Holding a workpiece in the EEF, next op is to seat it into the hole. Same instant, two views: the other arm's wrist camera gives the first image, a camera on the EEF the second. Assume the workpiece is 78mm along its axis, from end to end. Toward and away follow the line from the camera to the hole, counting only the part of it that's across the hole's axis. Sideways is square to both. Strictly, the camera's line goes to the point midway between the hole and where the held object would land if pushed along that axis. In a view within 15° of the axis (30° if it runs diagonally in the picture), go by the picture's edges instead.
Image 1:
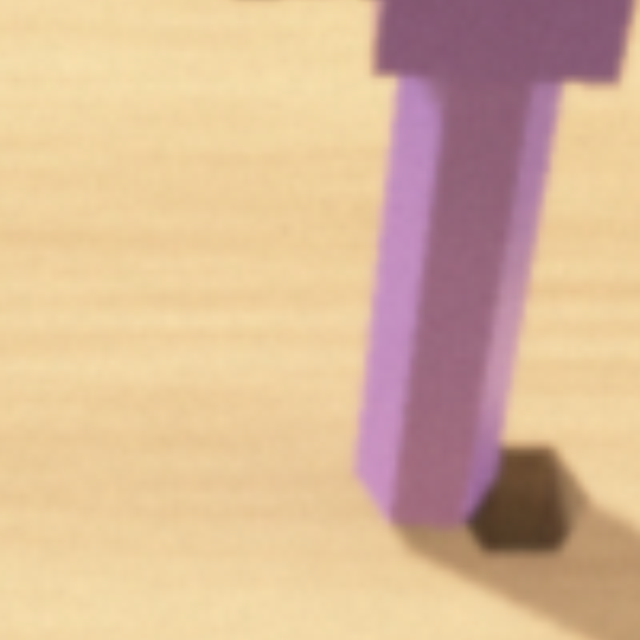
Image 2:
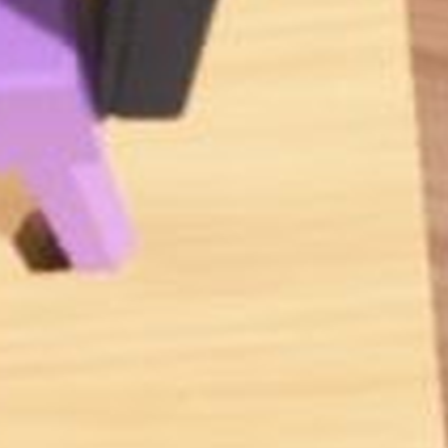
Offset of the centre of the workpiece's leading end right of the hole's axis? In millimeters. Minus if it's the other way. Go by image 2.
6
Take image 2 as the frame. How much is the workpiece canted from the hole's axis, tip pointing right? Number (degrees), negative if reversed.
1
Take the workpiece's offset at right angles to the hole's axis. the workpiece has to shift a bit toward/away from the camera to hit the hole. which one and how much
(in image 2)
away, 3 mm
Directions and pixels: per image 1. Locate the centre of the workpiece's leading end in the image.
(424, 472)
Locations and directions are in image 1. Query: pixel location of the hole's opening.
(518, 498)
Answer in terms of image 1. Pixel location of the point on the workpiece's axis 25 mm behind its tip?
(452, 274)
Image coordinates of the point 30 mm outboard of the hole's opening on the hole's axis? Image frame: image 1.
(555, 263)
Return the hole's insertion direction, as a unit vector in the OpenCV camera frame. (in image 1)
[-0.06, 0.61, 0.79]
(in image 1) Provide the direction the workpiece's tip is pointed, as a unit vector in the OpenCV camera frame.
[-0.08, 0.61, 0.79]
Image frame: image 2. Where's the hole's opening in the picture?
(48, 241)
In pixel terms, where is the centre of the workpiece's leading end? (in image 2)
(98, 241)
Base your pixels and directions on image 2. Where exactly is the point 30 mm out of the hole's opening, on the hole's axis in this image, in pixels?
(15, 173)
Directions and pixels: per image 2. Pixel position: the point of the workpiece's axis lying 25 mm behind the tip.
(73, 186)
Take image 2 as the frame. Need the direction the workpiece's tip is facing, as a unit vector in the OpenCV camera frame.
[0.16, 0.23, 0.96]
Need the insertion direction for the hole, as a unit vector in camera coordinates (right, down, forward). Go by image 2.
[0.15, 0.24, 0.96]
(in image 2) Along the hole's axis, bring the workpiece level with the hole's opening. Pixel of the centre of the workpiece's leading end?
(99, 245)
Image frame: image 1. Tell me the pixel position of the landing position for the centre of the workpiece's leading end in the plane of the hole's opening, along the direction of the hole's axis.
(422, 486)
